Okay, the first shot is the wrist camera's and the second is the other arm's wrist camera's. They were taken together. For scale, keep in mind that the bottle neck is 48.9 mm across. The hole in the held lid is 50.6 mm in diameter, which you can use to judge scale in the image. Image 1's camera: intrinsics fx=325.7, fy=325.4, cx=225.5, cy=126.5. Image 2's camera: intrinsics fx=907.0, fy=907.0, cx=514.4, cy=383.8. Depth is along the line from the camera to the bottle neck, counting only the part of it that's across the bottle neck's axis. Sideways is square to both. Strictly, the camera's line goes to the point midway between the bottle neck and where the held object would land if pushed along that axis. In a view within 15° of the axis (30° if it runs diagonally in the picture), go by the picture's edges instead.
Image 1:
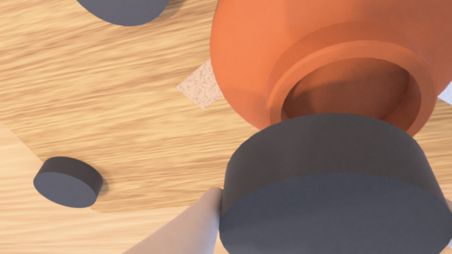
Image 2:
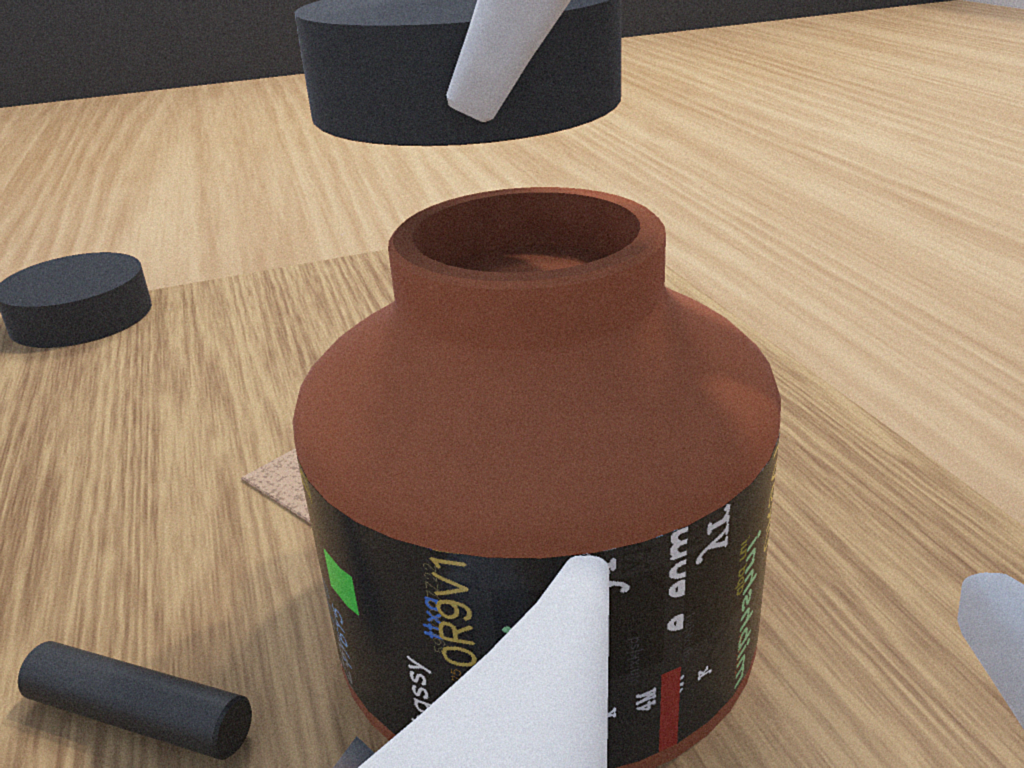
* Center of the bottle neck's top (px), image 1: (347, 114)
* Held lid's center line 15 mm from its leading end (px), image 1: (327, 233)
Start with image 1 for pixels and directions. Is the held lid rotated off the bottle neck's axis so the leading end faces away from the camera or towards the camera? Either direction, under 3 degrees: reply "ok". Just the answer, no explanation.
ok
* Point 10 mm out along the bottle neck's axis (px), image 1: (354, 138)
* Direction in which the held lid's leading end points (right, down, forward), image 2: [0.06, 0.87, 0.49]
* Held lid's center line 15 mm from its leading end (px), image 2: (459, 12)
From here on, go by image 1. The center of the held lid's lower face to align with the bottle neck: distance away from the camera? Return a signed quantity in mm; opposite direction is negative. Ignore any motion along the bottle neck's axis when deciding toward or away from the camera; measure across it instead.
-5.2
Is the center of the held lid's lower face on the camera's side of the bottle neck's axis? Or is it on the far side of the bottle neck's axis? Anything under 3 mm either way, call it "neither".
Far side
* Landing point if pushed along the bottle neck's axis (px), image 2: (475, 215)
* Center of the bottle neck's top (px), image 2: (525, 228)
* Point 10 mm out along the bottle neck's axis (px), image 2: (523, 172)
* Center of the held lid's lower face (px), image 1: (320, 183)
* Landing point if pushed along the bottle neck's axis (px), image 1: (312, 132)
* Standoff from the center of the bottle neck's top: 19.9 mm
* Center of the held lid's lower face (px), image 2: (467, 104)
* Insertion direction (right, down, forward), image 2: [0.06, 0.87, 0.49]
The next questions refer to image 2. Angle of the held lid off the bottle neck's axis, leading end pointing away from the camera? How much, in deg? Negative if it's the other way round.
0.0
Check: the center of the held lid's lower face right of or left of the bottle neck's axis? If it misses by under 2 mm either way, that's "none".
Left
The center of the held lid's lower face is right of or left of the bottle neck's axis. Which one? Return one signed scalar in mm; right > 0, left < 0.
-8.9
